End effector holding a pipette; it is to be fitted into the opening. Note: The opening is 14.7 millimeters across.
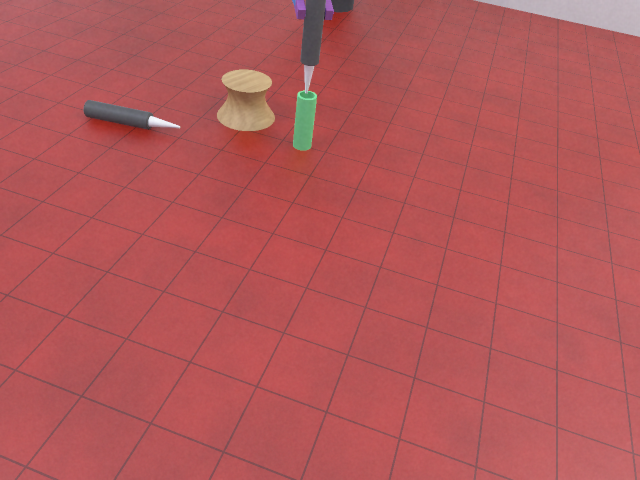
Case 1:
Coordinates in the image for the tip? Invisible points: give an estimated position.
[306, 93]
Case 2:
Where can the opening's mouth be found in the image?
[307, 95]
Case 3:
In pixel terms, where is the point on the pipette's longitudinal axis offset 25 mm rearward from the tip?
[308, 68]
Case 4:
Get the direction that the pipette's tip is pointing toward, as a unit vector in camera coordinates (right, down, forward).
[-0.11, 0.74, 0.66]
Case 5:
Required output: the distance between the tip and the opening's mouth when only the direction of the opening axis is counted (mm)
0
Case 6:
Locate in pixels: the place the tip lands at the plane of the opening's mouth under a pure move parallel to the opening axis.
[306, 93]
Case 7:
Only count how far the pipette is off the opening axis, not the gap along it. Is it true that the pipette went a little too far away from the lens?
Yes
